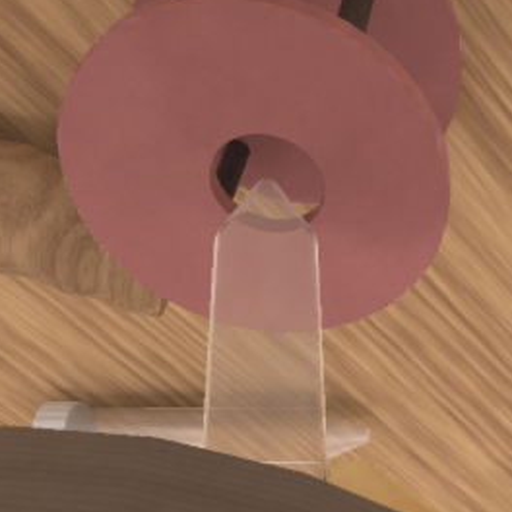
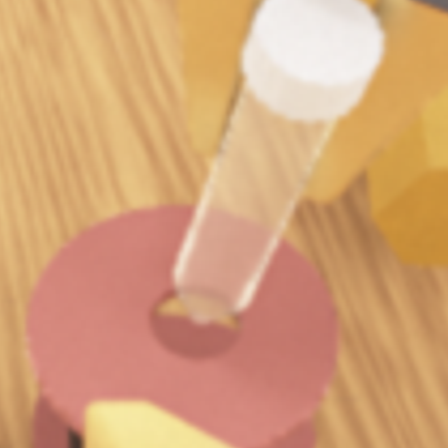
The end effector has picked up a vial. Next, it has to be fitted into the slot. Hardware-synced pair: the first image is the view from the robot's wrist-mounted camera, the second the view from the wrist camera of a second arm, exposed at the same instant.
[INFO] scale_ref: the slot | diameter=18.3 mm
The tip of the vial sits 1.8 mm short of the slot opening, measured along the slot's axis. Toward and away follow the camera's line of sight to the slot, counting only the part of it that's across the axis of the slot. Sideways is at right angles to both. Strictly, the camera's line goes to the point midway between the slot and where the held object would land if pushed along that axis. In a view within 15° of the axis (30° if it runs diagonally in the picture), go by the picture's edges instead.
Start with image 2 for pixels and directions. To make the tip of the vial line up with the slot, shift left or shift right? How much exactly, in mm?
0.5 mm left
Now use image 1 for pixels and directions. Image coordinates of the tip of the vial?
(266, 188)
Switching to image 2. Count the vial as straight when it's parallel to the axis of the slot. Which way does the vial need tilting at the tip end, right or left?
Right
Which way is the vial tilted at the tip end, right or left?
Left
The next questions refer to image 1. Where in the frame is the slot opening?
(267, 185)
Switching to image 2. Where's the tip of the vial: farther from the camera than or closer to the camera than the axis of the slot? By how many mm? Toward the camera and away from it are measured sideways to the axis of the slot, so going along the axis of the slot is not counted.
0.5 mm farther
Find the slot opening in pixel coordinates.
(195, 321)
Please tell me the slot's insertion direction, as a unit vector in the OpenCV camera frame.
[0.03, 0.61, 0.79]
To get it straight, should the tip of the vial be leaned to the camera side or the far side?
Lean it 7° to the camera side.
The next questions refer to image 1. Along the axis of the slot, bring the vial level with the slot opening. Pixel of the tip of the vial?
(269, 182)
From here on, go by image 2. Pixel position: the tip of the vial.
(199, 314)
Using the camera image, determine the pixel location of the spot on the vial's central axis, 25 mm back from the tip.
(226, 251)
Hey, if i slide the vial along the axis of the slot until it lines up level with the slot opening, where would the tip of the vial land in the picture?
(198, 319)
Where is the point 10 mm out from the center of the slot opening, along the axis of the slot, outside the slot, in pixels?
(198, 291)
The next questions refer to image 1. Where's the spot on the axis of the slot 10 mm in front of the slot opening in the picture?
(254, 224)
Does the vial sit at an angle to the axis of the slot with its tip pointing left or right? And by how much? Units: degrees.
11 degrees left
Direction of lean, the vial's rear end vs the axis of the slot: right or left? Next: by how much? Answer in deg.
11 degrees right
